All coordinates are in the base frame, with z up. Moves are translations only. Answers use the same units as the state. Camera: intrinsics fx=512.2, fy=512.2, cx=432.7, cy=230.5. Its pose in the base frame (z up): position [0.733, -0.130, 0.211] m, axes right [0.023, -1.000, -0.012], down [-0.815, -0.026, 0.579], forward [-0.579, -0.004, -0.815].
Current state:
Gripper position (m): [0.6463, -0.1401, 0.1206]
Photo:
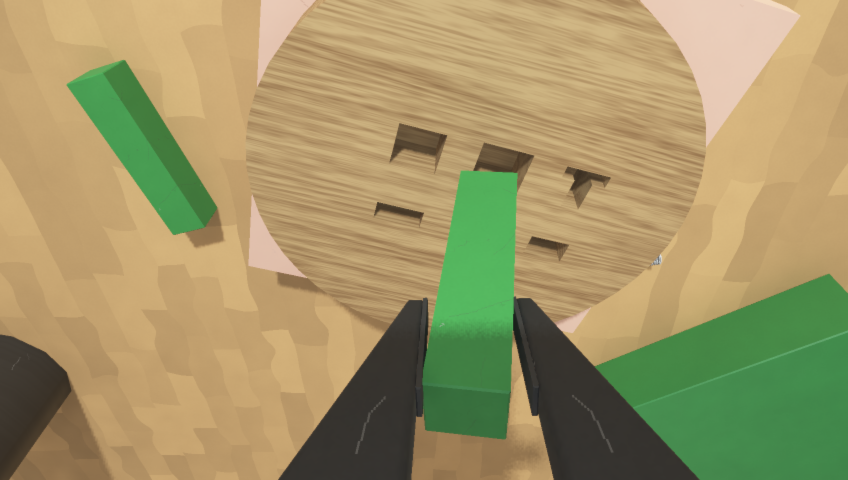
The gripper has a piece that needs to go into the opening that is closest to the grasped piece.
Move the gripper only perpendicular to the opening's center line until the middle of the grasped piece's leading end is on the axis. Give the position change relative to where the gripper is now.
[-0.0008, -0.0048, 0.0000]
